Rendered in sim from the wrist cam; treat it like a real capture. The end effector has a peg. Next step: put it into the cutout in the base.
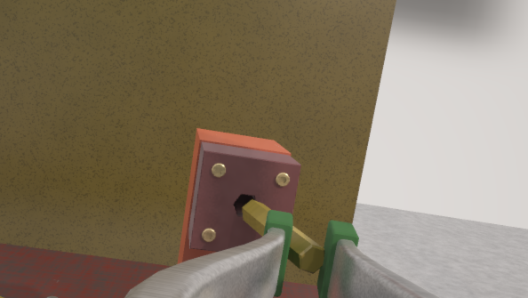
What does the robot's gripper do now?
Tilt the peg's rear end 13° to the left and 3° toward the top of the picture, pivoting on its leading end. Roll it 15° anticlockwise, as seen from its rear end. Shift the peg 1.7 mm to the left and 0.8 mm toward the top of the picture. Then guide it straight in.
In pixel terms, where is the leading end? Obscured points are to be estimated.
[252, 211]
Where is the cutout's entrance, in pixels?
[246, 206]
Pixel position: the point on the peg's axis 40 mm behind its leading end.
[303, 251]
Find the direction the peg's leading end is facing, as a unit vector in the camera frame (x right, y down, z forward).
[-0.39, -0.26, 0.88]
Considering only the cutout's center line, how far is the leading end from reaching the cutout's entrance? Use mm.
Unclear when looking along the axis: about 0 to 9 mm. A look from the side would settle it.
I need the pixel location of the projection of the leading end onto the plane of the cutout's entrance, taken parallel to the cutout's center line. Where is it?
[251, 208]
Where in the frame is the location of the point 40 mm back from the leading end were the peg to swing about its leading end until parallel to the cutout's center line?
[269, 245]
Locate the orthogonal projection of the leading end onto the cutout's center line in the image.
[247, 208]
